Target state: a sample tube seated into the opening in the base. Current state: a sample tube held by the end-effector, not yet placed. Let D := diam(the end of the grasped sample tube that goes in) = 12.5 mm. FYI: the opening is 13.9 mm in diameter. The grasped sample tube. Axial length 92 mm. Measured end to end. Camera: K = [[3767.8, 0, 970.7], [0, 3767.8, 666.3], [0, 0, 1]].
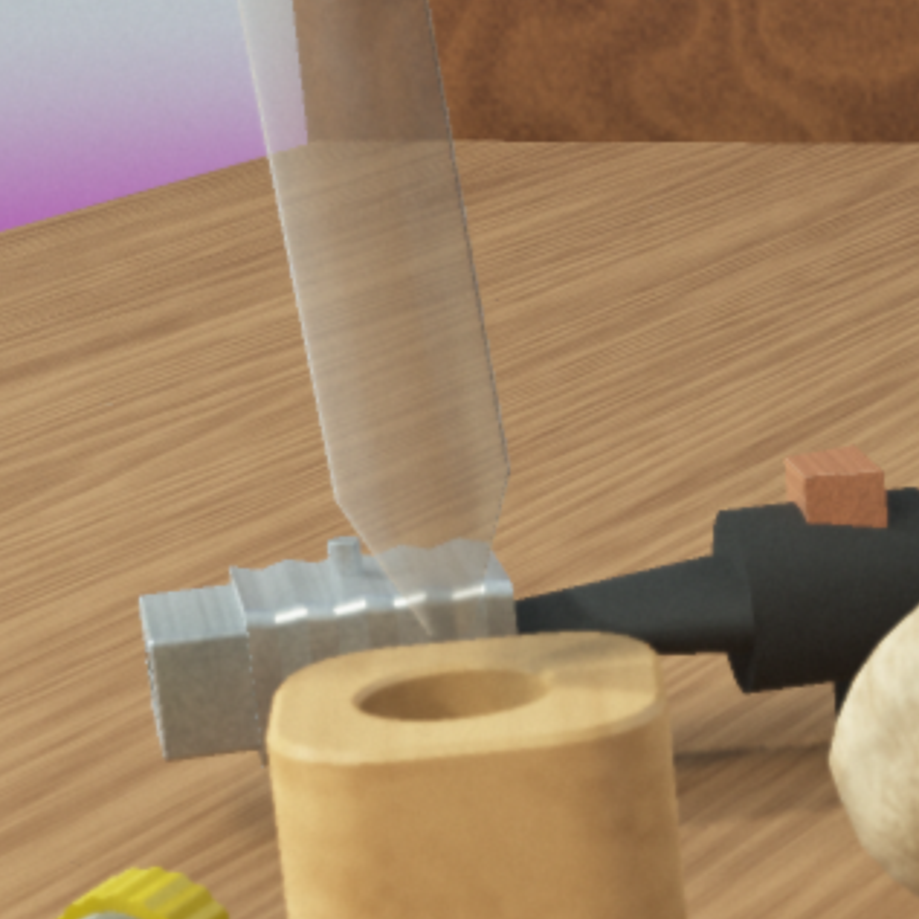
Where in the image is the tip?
[450, 628]

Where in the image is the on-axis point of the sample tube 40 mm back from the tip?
[349, 88]

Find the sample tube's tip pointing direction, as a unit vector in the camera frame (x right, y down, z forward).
[0.12, 0.91, 0.39]

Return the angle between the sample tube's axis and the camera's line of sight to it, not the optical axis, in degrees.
69°

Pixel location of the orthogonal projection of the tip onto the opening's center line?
[449, 634]

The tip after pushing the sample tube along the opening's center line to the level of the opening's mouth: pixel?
[455, 684]

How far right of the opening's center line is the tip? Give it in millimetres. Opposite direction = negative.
0.1

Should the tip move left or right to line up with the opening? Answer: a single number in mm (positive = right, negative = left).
-0.1

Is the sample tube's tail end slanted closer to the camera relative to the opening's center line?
yes

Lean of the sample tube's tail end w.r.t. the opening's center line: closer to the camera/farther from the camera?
closer

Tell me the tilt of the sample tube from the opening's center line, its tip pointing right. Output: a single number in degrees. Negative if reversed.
4

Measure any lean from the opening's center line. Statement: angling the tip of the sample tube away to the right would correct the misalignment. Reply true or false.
false

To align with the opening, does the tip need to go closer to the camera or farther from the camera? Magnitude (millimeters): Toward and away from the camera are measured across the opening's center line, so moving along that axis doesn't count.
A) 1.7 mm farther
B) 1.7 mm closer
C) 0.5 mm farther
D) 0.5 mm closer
B

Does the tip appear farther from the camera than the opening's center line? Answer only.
yes

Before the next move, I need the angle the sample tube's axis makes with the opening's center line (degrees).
7°
